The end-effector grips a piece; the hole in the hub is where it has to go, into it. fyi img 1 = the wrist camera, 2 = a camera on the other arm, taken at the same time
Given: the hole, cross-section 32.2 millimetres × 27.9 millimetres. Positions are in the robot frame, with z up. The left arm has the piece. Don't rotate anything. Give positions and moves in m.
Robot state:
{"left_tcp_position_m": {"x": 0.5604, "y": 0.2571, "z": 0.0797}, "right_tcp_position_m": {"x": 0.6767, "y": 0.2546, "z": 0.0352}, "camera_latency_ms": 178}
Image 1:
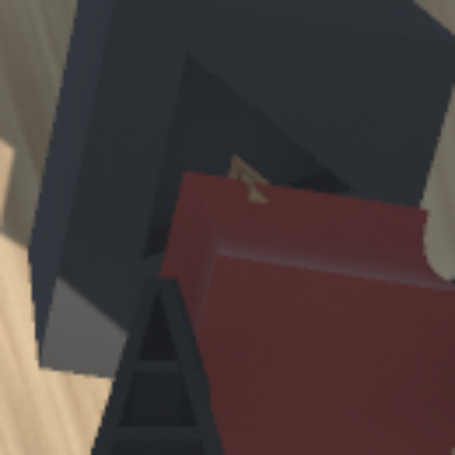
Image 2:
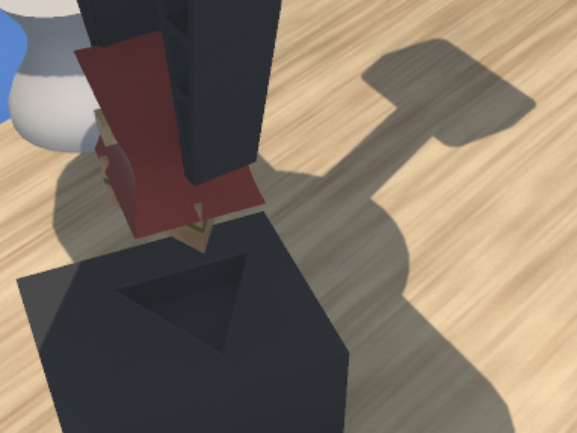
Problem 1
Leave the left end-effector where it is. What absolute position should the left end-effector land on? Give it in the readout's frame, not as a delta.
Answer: {"x": 0.5604, "y": 0.2571, "z": 0.0797}
